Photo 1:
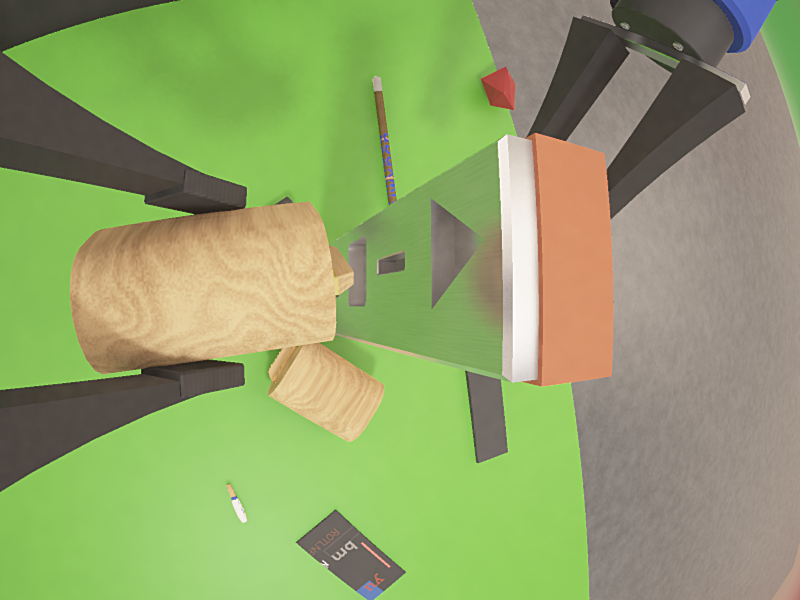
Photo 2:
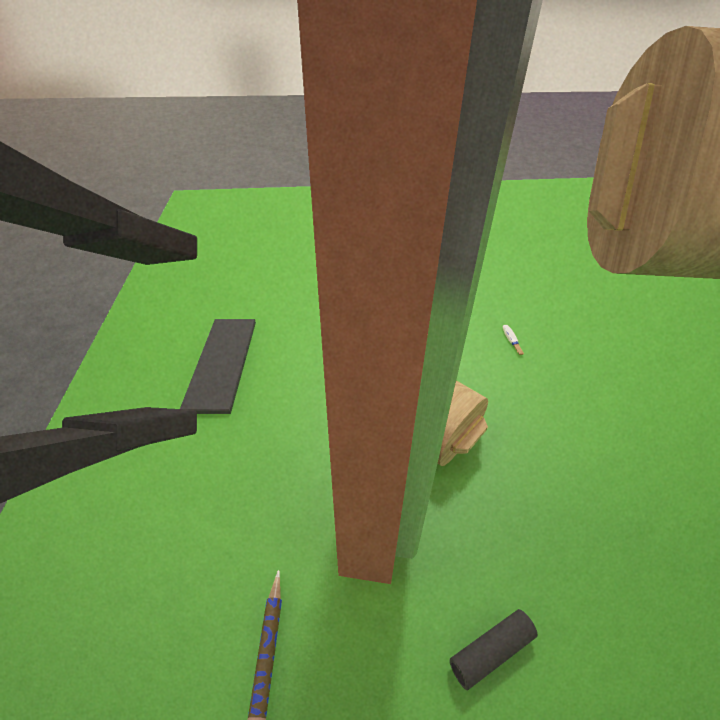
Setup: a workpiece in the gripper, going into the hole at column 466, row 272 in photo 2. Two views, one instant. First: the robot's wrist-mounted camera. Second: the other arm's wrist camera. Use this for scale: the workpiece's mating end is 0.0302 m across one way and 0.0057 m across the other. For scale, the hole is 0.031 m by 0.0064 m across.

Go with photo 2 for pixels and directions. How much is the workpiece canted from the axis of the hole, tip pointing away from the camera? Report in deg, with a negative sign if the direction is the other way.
-8

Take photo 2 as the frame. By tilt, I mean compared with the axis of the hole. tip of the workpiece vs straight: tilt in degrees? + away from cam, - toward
-8°

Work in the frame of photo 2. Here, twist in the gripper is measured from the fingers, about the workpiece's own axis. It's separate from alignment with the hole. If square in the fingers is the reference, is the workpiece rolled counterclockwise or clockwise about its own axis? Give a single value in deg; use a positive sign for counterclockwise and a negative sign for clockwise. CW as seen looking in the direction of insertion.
-26

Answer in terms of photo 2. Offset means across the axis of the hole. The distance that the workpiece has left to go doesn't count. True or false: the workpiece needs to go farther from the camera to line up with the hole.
True

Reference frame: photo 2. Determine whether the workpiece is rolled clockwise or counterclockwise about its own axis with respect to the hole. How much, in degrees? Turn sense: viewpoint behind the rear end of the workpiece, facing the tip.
26 degrees clockwise

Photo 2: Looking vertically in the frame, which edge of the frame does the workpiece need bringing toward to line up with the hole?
The bottom edge

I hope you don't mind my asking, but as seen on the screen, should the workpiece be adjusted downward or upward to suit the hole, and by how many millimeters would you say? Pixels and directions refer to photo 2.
Downward, 29.0 mm

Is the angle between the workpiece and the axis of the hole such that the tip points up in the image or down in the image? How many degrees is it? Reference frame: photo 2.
1 degree down

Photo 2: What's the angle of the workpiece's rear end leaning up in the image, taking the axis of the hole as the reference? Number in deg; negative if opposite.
1
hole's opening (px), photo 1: x=389, y=264
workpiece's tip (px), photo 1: x=344, y=264
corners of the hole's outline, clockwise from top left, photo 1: x=377, y=259, x=404, y=251, x=404, y=269, x=377, y=274
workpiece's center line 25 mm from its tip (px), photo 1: x=263, y=274
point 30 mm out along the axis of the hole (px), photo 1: x=313, y=261
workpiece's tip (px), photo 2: x=602, y=160
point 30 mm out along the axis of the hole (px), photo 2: x=578, y=282
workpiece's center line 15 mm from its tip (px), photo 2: x=665, y=163
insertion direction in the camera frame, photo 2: [-0.99, -0.11, 0.10]
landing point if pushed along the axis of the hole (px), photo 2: x=487, y=153
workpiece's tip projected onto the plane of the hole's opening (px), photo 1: x=421, y=267
